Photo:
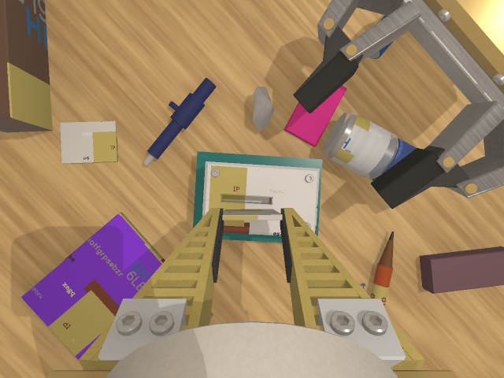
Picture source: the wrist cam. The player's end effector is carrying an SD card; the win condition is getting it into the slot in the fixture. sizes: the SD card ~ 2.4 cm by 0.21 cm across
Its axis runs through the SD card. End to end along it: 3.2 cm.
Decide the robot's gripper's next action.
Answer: Roll the SD card 3.3° clockwise, as seen from its tail end. Shift the SD card 1.2 mm to the left and 5.9 mm toward the top of the picture. Then push it straight in.
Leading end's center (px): (249, 211)
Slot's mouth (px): (246, 199)
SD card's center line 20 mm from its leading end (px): (251, 214)
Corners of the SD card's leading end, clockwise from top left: (225, 209), (273, 209), (273, 213), (225, 213)
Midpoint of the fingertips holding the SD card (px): (251, 216)
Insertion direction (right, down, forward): [-0.05, -0.01, 1.00]
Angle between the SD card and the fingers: 30.7°
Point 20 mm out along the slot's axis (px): (248, 201)
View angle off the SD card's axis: 5.1°
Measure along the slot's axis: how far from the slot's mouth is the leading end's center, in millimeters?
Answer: Can't tell exactly from nearly end-on: about 0 to 8 mm. A look from the side would settle it.
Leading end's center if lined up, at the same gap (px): (246, 199)
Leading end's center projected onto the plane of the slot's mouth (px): (249, 211)
